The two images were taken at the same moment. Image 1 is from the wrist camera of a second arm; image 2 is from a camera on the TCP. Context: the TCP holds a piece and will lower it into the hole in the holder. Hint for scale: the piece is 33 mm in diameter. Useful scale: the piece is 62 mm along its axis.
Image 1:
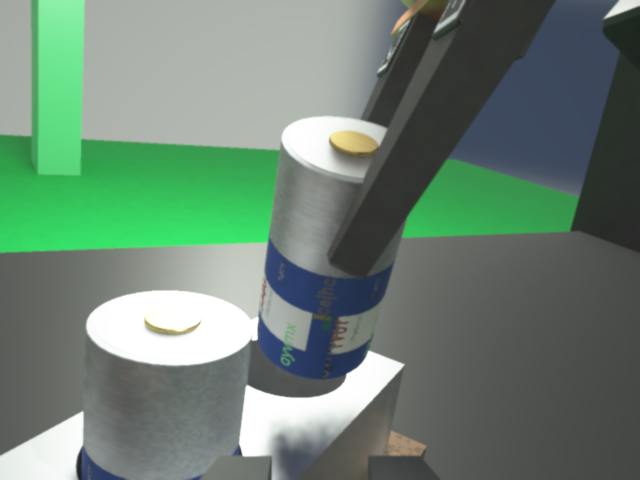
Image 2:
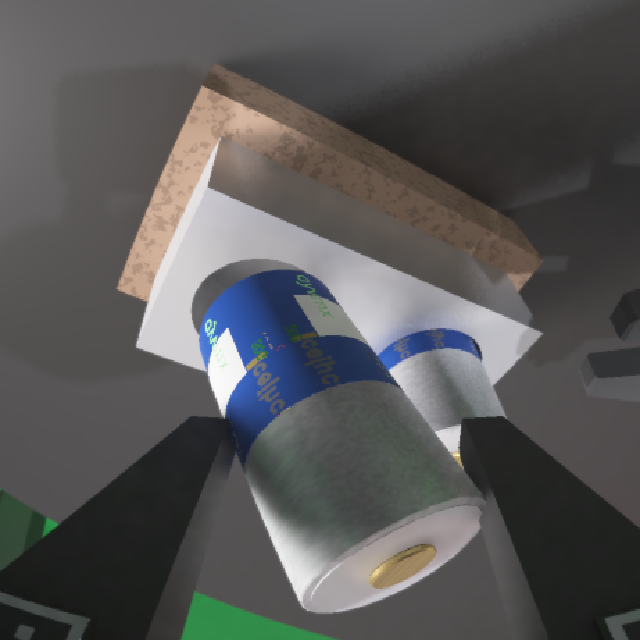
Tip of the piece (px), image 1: [313, 336]
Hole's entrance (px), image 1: [288, 365]
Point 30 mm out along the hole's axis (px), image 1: [301, 271]
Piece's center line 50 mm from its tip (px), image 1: [344, 187]
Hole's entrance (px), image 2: [260, 316]
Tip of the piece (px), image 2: [269, 330]
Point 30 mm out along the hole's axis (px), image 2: [260, 409]
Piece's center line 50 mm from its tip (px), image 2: [368, 510]
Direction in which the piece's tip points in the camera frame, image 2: [-0.43, -0.48, 0.77]
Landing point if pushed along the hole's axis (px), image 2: [268, 298]
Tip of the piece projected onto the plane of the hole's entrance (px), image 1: [307, 371]
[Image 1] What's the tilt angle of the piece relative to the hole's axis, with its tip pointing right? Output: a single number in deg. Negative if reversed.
-2
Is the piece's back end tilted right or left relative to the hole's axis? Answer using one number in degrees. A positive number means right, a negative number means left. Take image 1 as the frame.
2
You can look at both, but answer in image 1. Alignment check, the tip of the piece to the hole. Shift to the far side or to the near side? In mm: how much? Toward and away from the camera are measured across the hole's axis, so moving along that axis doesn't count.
Far side, 2.2 mm
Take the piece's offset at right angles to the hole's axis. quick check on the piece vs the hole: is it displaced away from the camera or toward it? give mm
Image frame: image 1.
toward the camera, 2.2 mm
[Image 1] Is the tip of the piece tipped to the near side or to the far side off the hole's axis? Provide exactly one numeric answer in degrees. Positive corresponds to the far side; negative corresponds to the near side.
18
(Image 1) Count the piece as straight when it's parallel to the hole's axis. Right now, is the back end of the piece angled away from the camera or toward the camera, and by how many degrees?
Toward the camera, 18 degrees
